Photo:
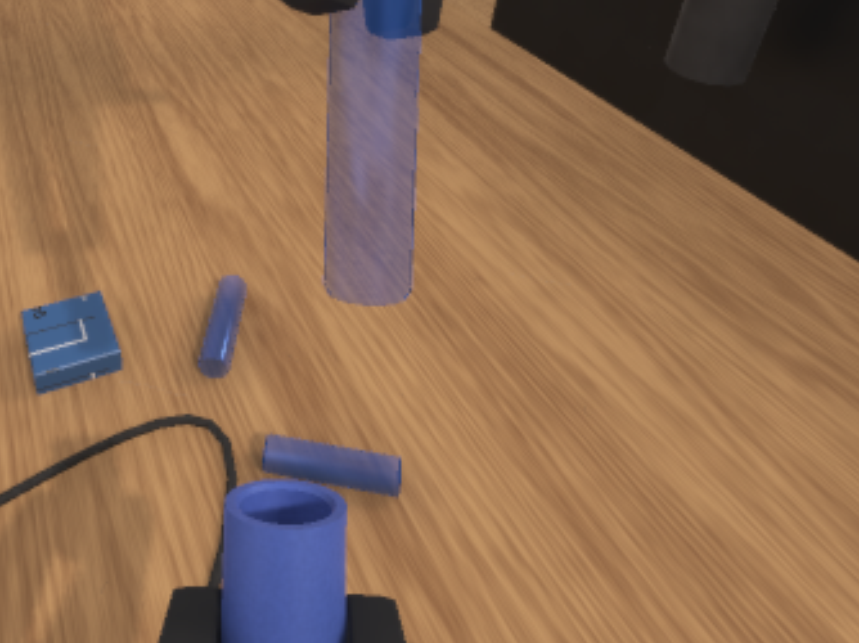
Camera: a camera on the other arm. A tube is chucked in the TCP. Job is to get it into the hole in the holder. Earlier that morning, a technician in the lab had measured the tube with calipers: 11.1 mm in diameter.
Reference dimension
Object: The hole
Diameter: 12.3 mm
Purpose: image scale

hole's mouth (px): (285, 502)
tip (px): (367, 292)
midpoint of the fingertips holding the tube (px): (363, 21)
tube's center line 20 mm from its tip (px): (371, 134)
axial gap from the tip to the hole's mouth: 29 mm
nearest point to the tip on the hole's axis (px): (289, 283)
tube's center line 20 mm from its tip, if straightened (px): (368, 134)
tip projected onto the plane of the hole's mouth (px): (365, 534)
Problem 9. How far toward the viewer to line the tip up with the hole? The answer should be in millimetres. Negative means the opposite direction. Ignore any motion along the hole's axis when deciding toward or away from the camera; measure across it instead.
-8
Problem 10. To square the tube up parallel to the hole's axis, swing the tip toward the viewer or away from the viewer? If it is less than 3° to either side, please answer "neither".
toward
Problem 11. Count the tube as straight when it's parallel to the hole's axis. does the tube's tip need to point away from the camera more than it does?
no
